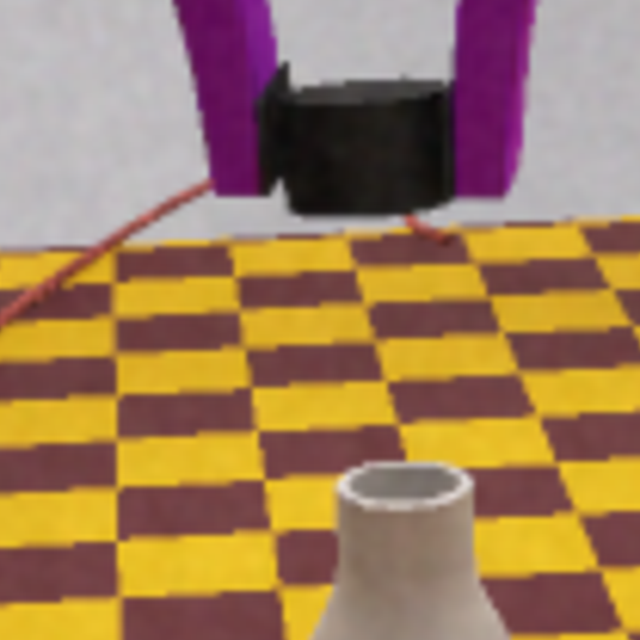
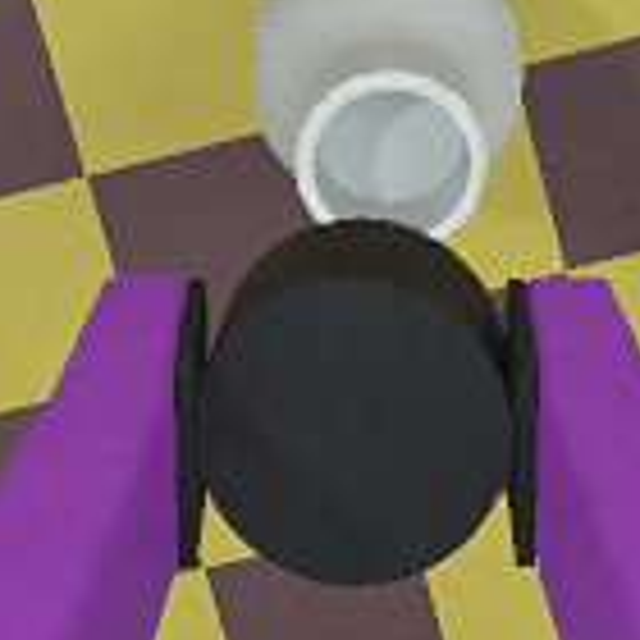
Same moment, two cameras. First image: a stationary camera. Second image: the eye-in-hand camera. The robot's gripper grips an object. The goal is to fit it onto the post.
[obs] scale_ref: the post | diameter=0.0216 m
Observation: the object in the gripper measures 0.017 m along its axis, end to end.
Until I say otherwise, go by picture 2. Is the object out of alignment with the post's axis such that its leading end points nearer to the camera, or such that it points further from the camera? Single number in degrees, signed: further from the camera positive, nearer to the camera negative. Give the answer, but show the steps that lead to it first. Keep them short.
Leading end at [362, 358]
10 mm back along its center line: [356, 400]
If it were straight, that would be at [362, 409]
The difference has a component of 9.5 px nearer to the camera
At about 11.04 px/mm, that's 9.5 / 11.04 = 0.9 mm
Its tail end leans asin(0.9 / 10) = 5° that way, so its leading end points further from the camera
=> 5
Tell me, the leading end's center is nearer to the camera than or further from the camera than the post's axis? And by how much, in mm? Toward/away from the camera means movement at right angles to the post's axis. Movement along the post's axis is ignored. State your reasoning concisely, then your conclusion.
Picture 2: leading end at [362, 358], post at [391, 164]
Picture 1: leading end at [371, 204], post at [404, 482]
Let g be the gap along the axis, d the offset away from picture 2's camera, and s the offset to the right in picture 2
s ≈ -3.4 mm
In picture 2 it looks 17.0 mm out along the axis: 0.34 g + 0.94 d + 0.02 s = 17.0
In picture 1 it looks 42.2 mm out along the axis: 0.94 g - 0.34 d - 0.05 s = 42.2
Solving: g = 45.3 mm, d = 1.8 mm
=> 1.8 mm further
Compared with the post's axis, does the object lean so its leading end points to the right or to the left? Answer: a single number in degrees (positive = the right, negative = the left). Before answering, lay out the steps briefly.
Leading end at [362, 358]
10 mm back along its center line: [356, 400]
If it were straight, that would be at [362, 409]
The difference has a component of 5.5 px to the left
At about 11.8 px/mm, that's 5.5 / 11.8 = 0.5 mm
Its tail end leans asin(0.5 / 10) = 3° that way, so its leading end points to the right
=> 3
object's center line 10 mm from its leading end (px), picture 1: [366, 138]
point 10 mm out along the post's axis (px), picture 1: [402, 422]
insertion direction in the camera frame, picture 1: [0.04, 0.95, 0.31]
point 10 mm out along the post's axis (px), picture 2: [392, 196]
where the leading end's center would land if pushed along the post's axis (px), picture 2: [360, 181]
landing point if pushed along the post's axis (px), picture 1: [380, 486]
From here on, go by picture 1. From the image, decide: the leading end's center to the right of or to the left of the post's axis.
left
